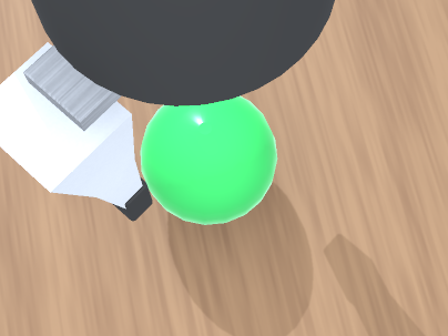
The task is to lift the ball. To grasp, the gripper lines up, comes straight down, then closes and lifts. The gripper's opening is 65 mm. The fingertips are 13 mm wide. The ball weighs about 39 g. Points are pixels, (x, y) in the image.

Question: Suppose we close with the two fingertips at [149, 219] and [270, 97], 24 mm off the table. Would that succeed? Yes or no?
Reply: Yes
